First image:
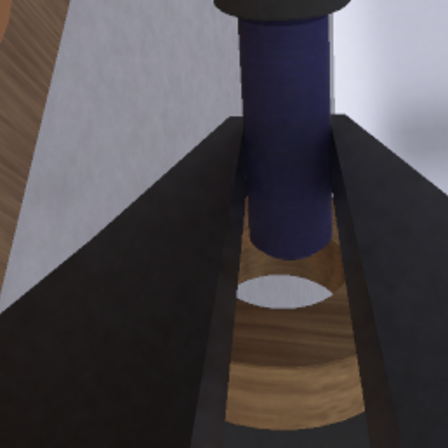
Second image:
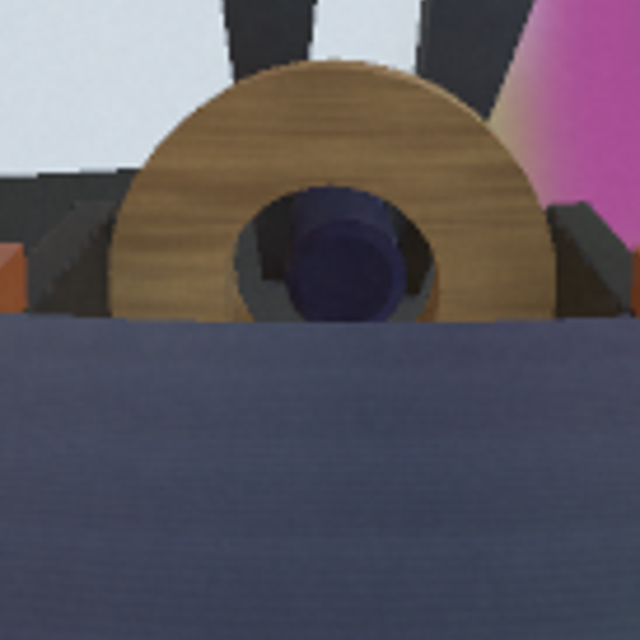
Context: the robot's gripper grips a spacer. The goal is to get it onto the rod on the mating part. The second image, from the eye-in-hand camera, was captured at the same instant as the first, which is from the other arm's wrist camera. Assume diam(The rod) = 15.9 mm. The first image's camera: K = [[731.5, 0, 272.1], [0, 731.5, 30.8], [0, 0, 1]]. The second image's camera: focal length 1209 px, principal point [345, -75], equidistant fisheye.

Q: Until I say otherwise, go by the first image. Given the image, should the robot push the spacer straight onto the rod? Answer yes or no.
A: No. Swing the spacer's back end 2.7 degrees right, pivoting on its leading end. Then push it straight on.
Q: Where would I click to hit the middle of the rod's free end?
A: [290, 241]
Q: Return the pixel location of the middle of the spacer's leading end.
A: [281, 263]
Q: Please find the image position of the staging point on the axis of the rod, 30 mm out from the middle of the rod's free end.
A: [295, 370]
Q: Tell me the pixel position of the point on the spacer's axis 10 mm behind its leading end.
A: [280, 306]
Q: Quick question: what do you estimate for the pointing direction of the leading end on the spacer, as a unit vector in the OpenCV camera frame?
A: [0.01, -0.95, -0.32]
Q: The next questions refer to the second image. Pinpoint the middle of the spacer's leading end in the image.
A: [334, 265]
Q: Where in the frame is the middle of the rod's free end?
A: [346, 281]
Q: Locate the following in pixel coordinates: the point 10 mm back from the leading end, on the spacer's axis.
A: [331, 286]
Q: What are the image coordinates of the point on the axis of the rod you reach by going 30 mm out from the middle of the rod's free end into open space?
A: [355, 348]
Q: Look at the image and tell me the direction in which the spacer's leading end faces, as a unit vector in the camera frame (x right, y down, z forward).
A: [0.02, 0.03, 1.00]
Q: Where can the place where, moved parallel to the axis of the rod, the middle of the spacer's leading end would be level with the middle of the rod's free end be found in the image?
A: [333, 260]
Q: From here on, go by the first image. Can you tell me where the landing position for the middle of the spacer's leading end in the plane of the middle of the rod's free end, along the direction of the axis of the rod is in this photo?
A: [280, 249]
